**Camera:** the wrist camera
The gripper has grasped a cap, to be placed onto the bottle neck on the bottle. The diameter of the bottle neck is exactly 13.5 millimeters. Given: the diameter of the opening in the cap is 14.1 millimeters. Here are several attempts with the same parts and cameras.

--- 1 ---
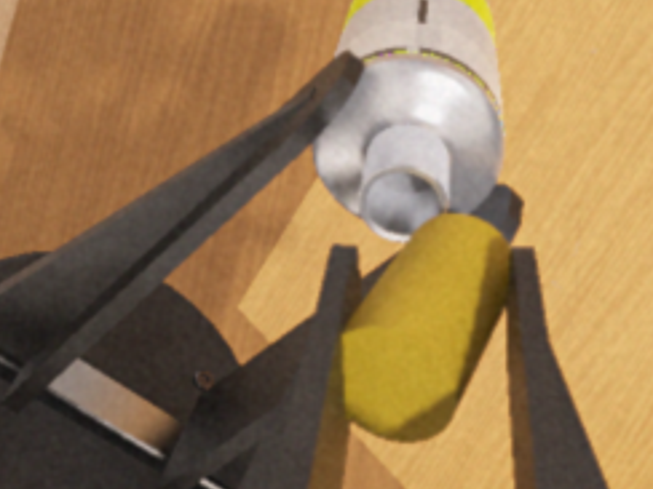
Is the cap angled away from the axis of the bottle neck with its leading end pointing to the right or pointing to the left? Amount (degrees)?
right, 18 deg
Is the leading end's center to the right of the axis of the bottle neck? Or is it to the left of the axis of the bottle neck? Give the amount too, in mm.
right, 9 mm

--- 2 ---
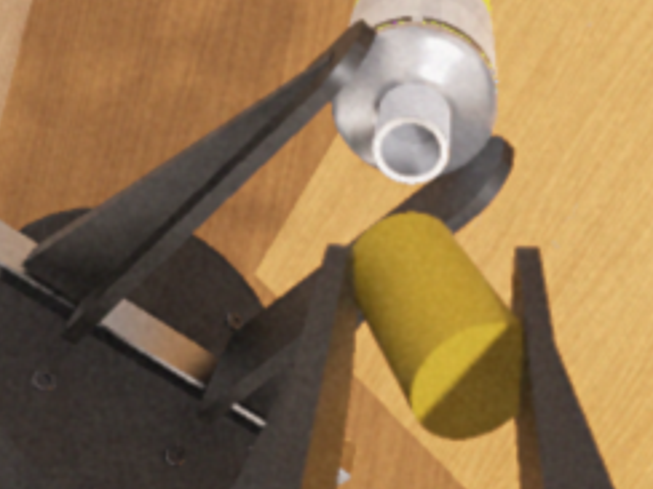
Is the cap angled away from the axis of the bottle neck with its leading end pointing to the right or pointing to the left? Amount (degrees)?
left, 21 deg

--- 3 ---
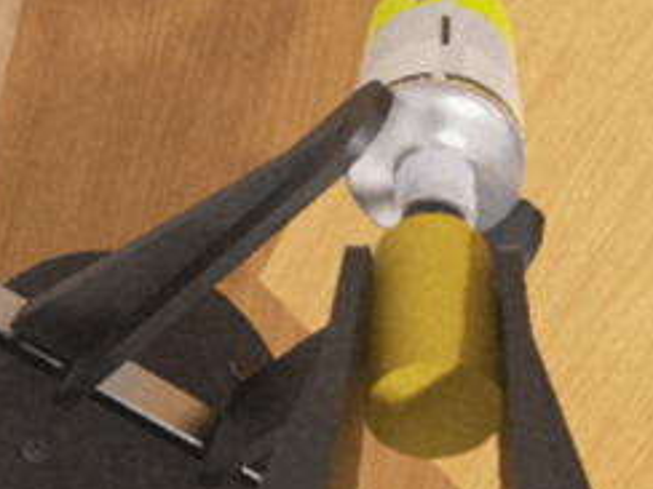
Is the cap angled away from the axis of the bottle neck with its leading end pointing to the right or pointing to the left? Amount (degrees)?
left, 2 deg

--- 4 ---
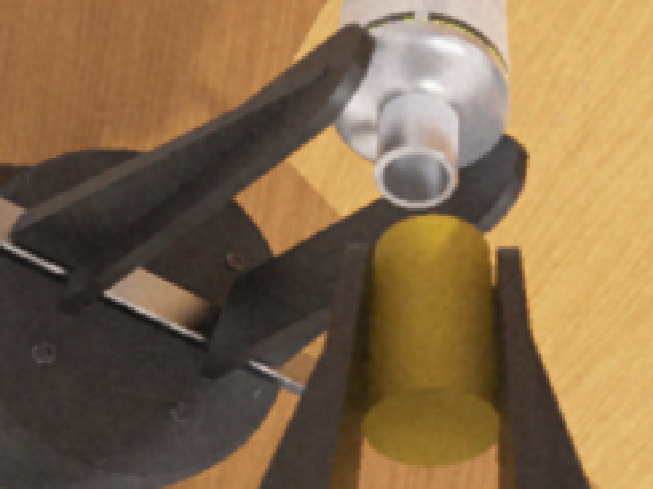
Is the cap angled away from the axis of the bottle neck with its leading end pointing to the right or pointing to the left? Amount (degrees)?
left, 1 deg
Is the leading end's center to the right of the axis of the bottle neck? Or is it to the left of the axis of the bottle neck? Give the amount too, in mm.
right, 3 mm

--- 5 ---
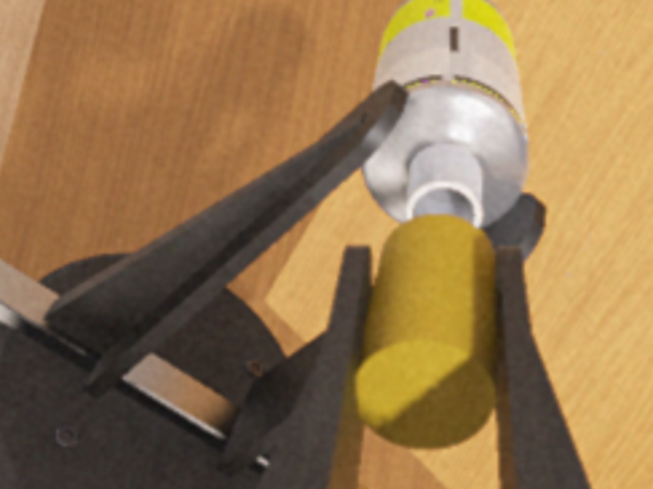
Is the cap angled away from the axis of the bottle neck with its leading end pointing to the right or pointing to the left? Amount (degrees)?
right, 2 deg
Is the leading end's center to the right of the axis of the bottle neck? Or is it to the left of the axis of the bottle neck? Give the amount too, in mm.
left, 1 mm

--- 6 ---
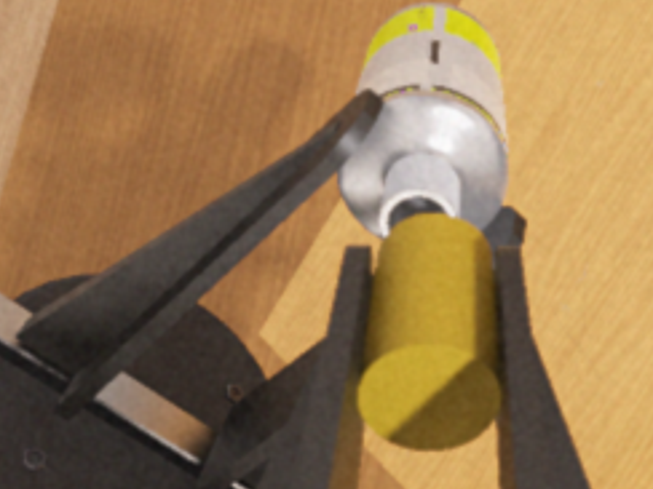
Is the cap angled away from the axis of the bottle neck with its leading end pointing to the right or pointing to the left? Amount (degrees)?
left, 1 deg
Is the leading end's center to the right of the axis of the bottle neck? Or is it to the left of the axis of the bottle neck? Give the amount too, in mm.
right, 3 mm

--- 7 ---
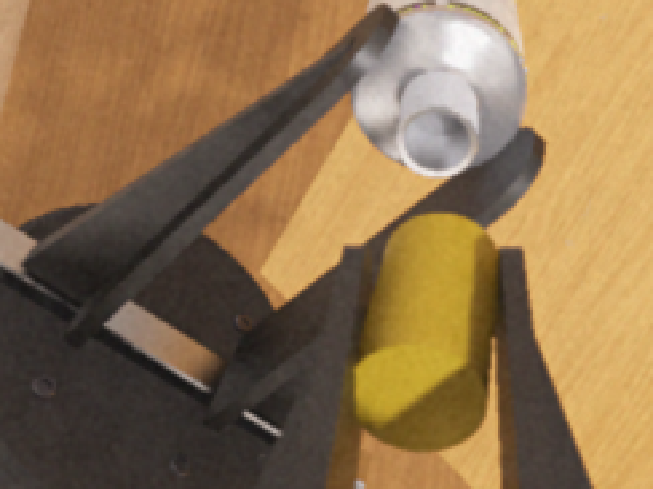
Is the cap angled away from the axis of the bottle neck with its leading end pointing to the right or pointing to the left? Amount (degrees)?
right, 5 deg
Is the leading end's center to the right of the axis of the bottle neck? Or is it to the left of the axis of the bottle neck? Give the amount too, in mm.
right, 1 mm

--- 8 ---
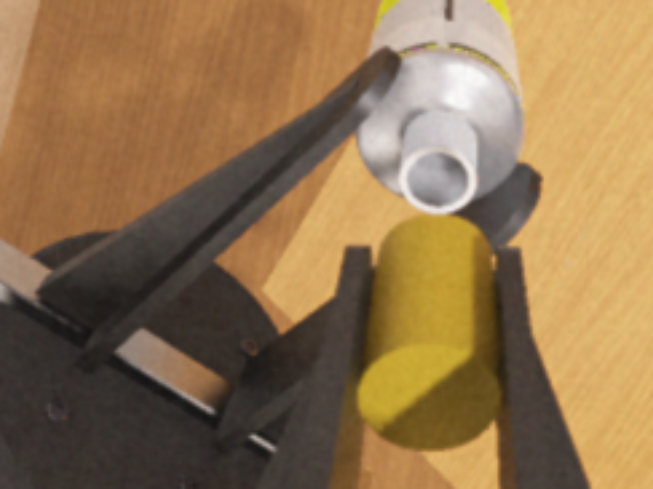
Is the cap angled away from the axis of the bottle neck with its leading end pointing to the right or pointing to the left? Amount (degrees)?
0 deg
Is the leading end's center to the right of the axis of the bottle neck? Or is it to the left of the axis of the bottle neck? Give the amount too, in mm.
0 mm
